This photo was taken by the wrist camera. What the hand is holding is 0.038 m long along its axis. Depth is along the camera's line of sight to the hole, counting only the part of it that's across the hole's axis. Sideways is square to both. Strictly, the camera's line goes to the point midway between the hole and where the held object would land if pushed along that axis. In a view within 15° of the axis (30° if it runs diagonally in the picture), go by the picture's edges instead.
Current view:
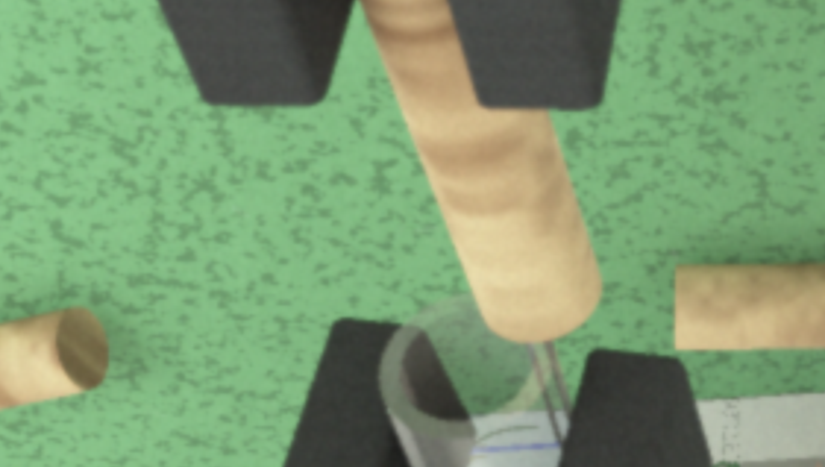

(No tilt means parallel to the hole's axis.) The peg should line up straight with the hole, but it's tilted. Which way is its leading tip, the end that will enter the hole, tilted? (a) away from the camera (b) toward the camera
b

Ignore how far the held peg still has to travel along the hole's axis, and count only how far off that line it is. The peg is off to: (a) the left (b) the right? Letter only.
b

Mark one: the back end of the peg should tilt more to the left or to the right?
right

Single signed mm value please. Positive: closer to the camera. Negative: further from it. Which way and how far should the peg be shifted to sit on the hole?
3.5
